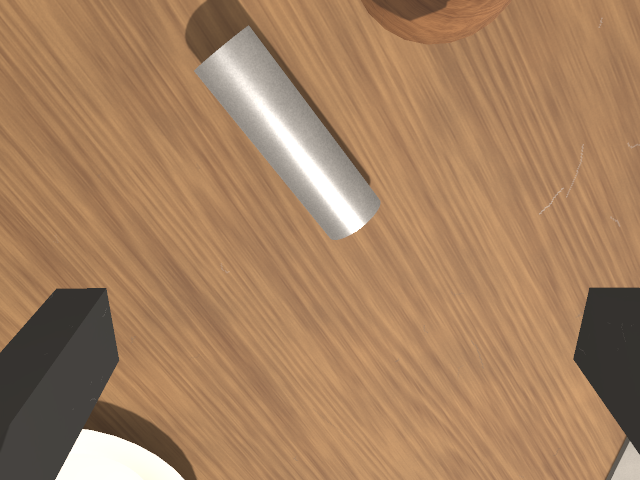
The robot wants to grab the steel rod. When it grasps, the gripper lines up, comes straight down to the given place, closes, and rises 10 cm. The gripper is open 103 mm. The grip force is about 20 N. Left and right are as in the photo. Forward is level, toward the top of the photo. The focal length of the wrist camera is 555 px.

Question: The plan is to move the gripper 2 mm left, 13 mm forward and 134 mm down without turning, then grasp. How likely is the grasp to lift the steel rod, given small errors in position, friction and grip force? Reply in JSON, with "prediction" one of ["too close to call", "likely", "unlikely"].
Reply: {"prediction": "likely"}

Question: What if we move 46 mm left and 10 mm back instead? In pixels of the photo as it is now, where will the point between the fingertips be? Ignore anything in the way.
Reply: (143, 361)

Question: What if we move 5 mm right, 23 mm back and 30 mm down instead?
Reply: (359, 335)

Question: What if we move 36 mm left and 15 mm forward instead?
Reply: (176, 261)

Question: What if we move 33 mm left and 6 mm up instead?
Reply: (191, 341)

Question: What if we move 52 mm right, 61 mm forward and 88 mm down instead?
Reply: (499, 12)

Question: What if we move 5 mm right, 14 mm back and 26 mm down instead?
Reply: (358, 315)

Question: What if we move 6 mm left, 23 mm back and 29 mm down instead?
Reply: (318, 336)

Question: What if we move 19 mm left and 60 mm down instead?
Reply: (278, 221)
